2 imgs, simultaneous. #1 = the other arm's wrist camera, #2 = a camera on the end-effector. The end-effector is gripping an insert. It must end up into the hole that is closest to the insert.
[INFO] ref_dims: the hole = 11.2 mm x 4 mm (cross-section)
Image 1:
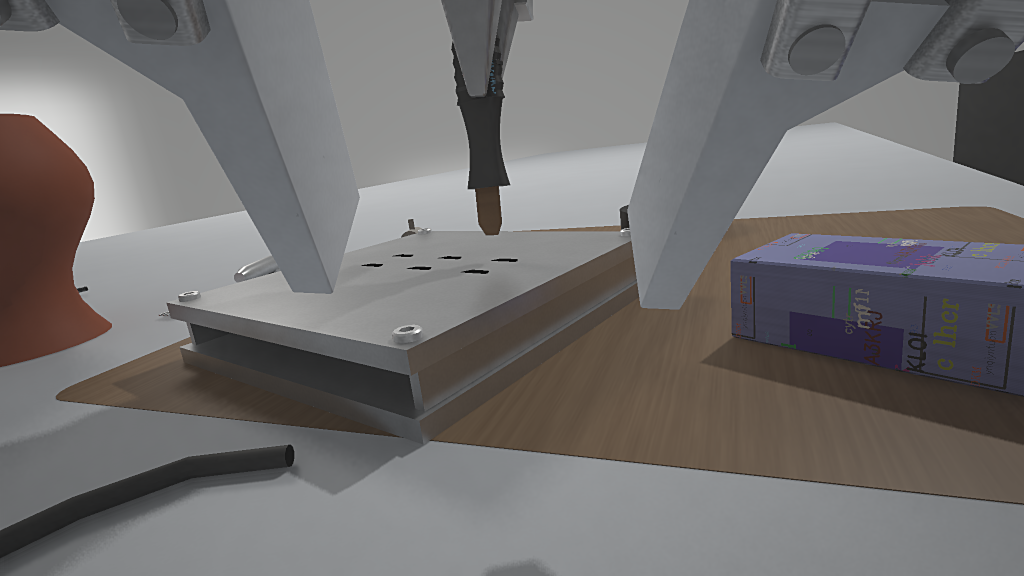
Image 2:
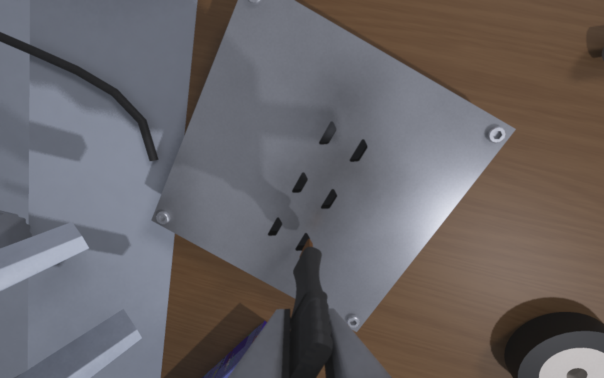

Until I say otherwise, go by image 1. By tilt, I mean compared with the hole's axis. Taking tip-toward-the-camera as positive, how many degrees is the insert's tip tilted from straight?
7 degrees
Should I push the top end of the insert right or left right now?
Left
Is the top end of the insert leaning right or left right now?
Right
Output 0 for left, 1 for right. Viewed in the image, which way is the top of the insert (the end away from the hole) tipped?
1
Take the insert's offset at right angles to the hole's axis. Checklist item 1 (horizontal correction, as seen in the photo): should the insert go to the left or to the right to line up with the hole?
Right
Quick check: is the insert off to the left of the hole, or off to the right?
It's off to the left.
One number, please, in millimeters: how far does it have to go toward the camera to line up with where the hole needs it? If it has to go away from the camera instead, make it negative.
+3.4 mm
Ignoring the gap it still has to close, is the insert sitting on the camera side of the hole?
No
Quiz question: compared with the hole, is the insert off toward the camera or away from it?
Away from it
